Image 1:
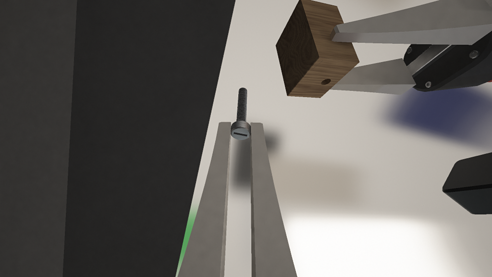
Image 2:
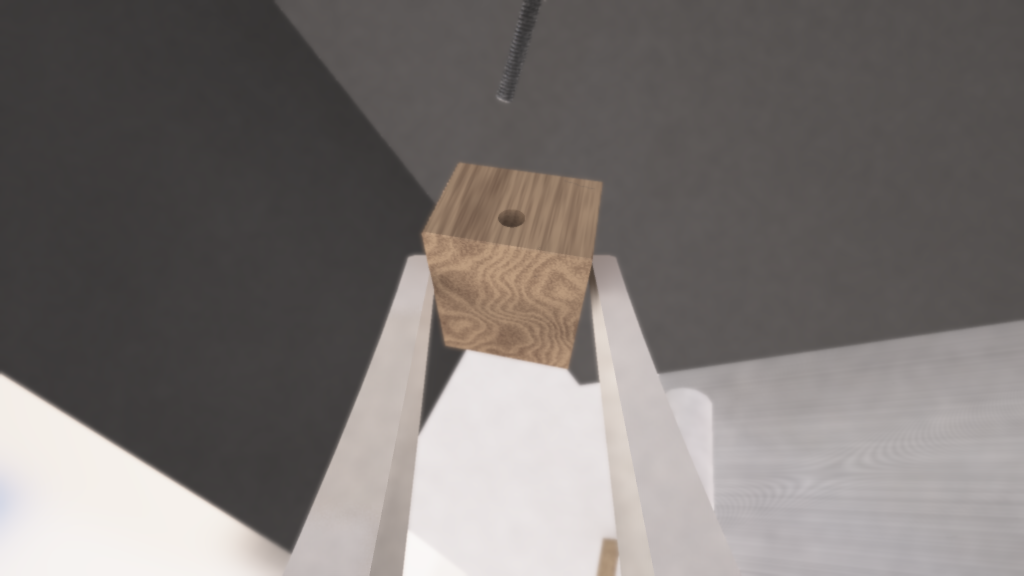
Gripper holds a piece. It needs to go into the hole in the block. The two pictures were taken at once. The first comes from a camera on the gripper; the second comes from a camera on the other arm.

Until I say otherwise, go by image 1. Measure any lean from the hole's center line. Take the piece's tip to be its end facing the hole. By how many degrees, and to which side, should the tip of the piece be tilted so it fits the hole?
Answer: 2.6° to the left

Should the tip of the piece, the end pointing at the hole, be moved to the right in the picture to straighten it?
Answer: No

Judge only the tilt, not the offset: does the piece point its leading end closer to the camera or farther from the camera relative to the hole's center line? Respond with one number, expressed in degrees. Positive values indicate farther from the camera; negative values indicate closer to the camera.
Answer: 19.5

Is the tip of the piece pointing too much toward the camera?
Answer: No

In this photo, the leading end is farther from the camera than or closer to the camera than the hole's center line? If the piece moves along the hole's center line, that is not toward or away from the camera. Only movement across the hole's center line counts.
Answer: Closer

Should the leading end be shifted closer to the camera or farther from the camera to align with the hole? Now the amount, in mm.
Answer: Farther, 19.0 mm
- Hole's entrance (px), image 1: [325, 81]
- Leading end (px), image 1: [243, 90]
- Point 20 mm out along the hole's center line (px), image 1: [333, 106]
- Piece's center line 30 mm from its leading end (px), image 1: [241, 123]
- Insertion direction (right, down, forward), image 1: [-0.12, -0.93, 0.35]
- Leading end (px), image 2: [504, 99]
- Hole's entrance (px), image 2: [511, 218]
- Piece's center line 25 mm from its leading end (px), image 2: [528, 15]
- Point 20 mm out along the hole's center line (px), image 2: [512, 145]
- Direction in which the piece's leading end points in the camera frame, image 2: [-0.30, 0.73, 0.62]
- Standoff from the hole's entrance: 1.1 mm
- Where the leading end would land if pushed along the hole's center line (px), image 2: [504, 102]
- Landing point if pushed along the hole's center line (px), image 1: [242, 89]
